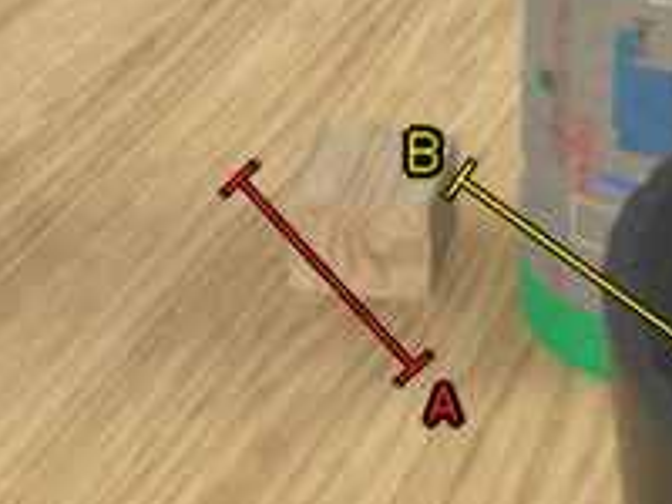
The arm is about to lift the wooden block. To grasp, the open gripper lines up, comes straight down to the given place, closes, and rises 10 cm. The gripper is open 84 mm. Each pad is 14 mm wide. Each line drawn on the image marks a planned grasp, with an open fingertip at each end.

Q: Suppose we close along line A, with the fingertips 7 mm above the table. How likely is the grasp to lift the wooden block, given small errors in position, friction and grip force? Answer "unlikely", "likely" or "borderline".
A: unlikely
